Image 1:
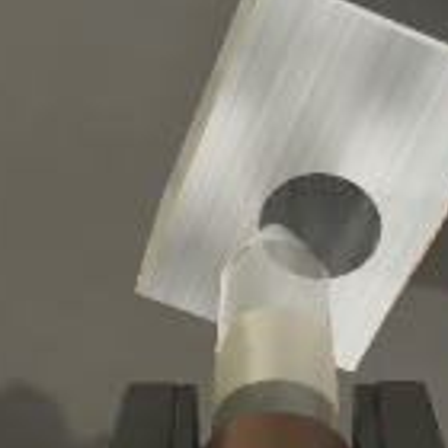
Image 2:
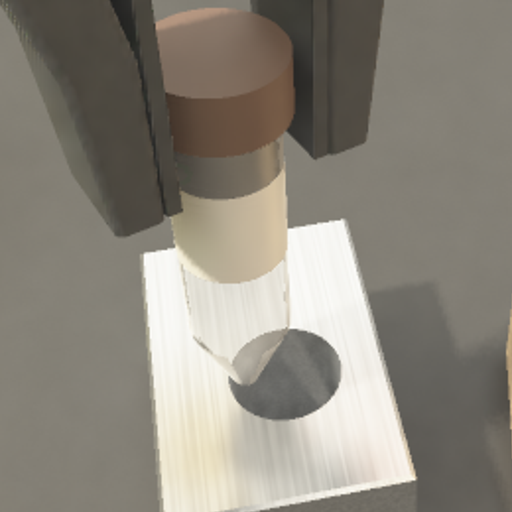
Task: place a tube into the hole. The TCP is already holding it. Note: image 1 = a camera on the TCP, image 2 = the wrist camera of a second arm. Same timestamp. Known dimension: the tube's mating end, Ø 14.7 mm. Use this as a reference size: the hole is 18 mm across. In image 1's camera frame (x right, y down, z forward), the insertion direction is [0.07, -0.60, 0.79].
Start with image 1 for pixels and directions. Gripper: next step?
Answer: Tilt the tube's rear end 4 deg to the left, pivoting on its leading end. Move the tube 6 mm to the right. Then slide it straight in.
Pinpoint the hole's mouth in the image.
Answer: (319, 228)
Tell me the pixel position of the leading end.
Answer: (274, 234)
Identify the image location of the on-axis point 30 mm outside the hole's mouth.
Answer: (309, 352)
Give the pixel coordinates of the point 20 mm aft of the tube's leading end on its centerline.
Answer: (275, 316)
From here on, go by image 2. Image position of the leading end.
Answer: (245, 376)
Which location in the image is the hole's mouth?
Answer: (285, 373)
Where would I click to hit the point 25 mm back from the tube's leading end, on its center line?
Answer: (233, 260)
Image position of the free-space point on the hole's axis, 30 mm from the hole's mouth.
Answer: (262, 240)
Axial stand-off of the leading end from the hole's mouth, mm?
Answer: 3 mm
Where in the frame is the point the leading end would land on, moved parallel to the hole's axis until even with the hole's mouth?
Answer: (248, 388)
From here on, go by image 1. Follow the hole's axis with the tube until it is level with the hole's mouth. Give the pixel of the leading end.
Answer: (276, 222)
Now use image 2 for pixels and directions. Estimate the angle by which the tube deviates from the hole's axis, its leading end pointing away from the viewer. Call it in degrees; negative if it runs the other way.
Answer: -1
